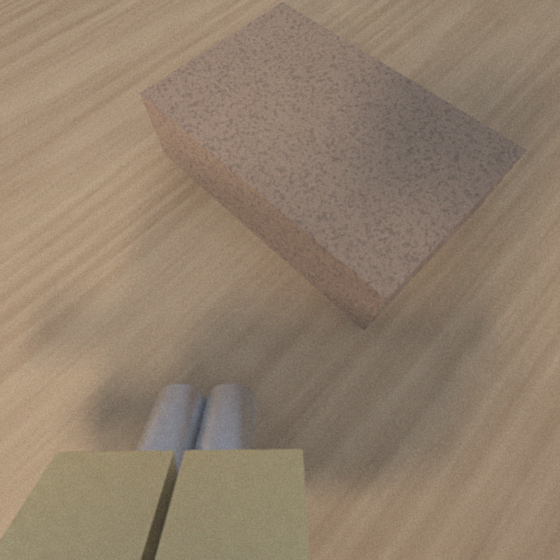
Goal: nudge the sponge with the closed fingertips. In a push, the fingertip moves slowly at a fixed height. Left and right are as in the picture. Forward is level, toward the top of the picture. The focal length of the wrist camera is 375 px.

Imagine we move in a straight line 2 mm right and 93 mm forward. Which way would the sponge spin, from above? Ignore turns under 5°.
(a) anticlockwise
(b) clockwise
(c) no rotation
b

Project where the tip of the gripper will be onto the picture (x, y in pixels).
(232, 142)

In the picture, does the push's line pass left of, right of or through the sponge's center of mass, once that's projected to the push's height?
Left of it
